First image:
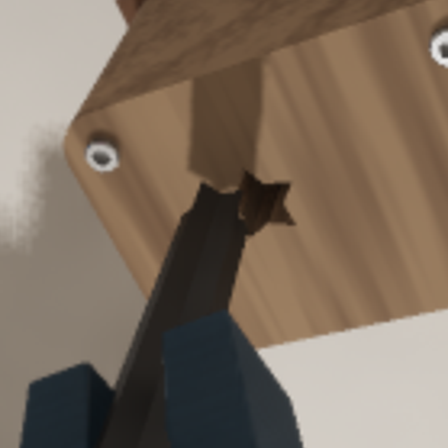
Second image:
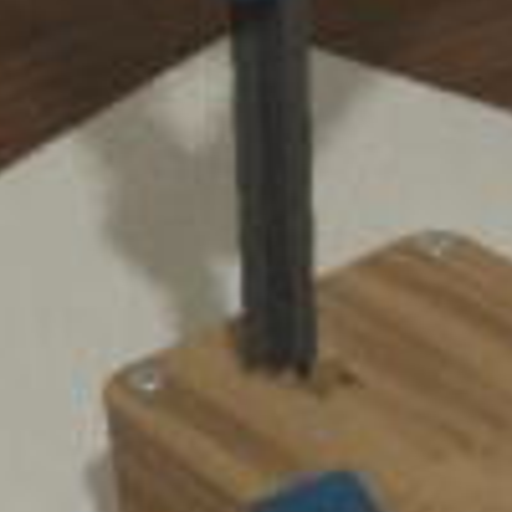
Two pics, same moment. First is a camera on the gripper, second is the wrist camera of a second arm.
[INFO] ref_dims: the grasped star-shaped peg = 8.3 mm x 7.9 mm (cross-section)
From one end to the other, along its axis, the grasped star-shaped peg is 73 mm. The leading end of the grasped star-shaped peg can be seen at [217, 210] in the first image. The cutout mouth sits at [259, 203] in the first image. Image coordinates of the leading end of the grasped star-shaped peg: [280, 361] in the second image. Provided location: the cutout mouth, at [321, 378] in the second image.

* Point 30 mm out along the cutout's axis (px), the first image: [205, 361]
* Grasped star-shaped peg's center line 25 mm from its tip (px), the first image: [190, 296]
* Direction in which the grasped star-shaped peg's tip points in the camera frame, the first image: [0.15, -0.45, 0.88]
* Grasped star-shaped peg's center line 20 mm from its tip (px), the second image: [274, 187]
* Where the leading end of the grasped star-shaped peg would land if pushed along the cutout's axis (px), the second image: [282, 383]
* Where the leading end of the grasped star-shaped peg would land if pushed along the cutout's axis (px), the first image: [223, 196]
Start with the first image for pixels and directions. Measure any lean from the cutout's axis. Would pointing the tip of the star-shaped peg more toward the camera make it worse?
No
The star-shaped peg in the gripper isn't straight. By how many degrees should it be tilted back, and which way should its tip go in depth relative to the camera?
15°, tip toward the camera
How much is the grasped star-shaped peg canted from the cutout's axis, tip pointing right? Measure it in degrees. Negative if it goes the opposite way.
-2
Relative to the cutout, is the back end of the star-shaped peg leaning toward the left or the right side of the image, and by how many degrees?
Toward the right side, 2 degrees
